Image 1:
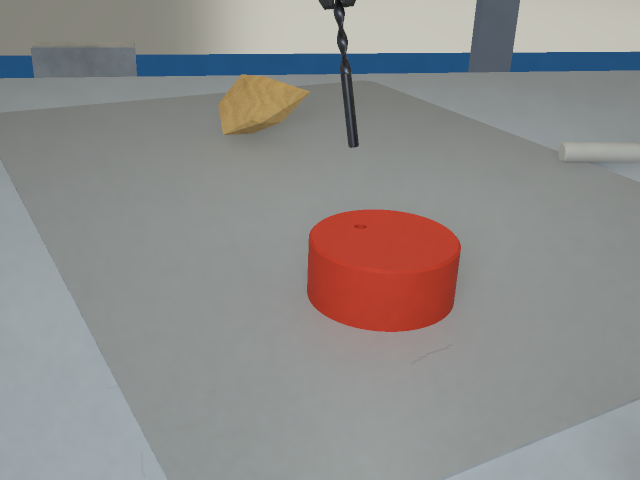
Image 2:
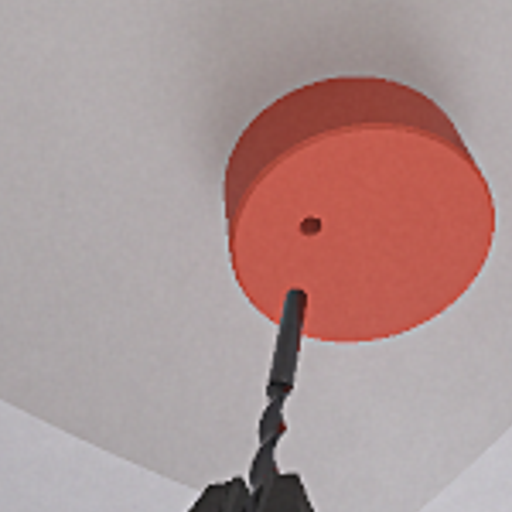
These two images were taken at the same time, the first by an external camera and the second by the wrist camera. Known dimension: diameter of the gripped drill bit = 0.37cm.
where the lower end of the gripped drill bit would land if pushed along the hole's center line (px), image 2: [279, 209]
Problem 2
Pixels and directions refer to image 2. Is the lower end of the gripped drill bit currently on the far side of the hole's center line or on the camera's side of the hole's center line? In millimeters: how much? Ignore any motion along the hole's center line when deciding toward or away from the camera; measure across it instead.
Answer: camera's side, 5.2 mm
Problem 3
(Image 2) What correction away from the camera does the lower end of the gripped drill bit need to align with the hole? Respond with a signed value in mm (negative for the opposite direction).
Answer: 5.2
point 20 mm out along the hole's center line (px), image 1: [364, 173]
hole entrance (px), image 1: [360, 226]
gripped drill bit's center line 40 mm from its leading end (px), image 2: [268, 453]
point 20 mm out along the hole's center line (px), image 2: [325, 288]
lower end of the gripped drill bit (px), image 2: [296, 296]
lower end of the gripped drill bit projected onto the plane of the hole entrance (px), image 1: [349, 219]
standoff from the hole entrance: 27.3 mm
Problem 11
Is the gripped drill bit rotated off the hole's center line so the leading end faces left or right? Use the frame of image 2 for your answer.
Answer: right
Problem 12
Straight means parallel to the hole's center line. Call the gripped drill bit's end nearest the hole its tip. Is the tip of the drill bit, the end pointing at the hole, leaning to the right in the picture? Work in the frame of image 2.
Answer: Yes
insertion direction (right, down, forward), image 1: [-0.04, 0.91, 0.41]
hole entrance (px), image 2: [310, 226]
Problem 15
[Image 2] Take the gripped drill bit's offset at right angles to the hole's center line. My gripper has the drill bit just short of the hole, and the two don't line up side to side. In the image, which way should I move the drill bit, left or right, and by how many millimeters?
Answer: Right, 5.0 mm
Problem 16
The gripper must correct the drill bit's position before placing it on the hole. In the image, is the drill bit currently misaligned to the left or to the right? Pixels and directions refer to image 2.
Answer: To the left
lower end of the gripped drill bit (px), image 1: [353, 147]
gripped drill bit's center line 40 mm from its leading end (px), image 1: [341, 28]
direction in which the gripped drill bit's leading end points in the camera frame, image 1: [0.12, 0.96, 0.26]
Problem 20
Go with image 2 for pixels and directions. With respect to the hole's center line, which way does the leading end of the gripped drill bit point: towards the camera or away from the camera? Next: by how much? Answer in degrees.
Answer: away, 7 degrees
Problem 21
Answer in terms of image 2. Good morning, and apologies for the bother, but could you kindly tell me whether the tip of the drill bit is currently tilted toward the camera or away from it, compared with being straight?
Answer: Away
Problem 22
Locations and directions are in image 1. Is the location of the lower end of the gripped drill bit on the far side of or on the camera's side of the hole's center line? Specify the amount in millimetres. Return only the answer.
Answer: far side, 6.0 mm
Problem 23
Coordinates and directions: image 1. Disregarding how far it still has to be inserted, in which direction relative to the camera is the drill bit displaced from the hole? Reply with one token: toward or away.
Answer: away
